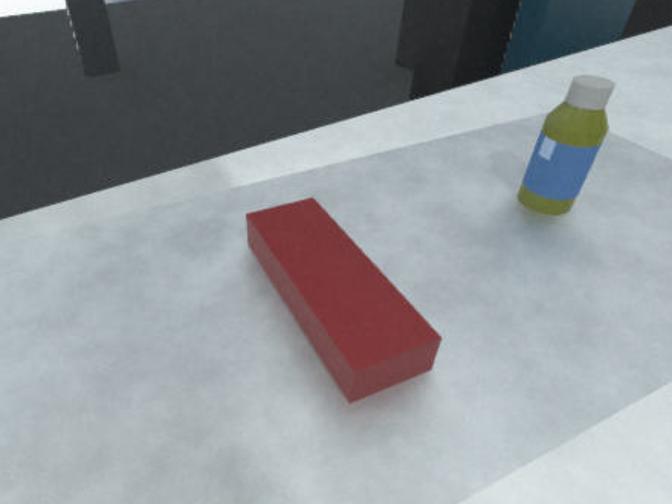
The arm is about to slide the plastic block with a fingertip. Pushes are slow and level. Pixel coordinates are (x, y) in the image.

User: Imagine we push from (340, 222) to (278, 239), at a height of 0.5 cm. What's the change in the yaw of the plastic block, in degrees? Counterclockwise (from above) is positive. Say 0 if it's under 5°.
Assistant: 25
